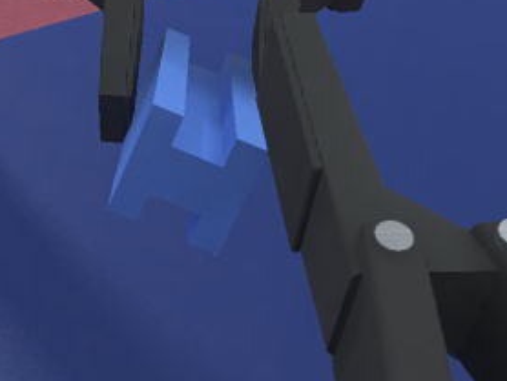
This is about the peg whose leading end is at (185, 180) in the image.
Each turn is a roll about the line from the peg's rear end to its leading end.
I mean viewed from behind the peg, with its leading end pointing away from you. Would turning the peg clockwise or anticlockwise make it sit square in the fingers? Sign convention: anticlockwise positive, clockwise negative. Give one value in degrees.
-19

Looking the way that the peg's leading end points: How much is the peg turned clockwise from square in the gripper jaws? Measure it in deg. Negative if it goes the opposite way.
-19

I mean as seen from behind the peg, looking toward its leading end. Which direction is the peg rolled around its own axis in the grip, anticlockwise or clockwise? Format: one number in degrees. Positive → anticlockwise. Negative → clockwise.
19

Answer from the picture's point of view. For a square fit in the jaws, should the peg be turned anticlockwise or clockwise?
anticlockwise
